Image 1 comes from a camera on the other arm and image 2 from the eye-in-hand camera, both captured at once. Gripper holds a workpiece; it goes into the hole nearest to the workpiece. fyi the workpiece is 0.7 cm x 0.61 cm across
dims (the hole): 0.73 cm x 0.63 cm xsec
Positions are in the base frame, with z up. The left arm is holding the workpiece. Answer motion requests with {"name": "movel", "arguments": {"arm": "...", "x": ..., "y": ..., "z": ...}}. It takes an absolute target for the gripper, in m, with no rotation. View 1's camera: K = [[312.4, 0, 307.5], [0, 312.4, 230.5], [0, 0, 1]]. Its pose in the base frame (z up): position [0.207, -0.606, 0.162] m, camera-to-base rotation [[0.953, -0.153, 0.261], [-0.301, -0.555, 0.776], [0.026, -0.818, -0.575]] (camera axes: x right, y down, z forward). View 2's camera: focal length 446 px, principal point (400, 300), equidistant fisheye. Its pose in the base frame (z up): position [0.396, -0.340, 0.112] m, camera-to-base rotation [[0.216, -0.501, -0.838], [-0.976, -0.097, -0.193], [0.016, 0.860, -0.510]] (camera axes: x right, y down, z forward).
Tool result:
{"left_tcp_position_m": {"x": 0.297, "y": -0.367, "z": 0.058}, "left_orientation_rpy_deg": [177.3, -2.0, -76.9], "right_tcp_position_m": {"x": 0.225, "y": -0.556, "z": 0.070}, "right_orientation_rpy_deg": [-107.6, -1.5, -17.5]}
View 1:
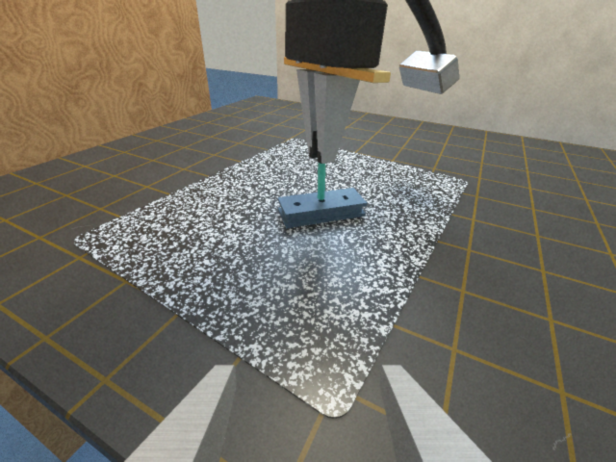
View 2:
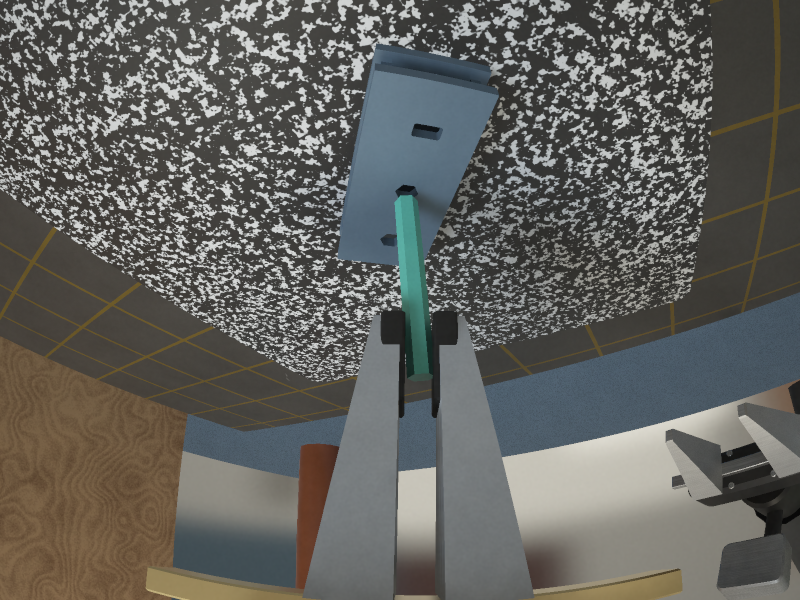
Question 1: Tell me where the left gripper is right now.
{"x": 0.297, "y": -0.367, "z": 0.058}
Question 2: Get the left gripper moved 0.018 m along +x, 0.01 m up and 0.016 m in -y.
{"name": "movel", "arguments": {"arm": "left", "x": 0.315, "y": -0.383, "z": 0.068}}
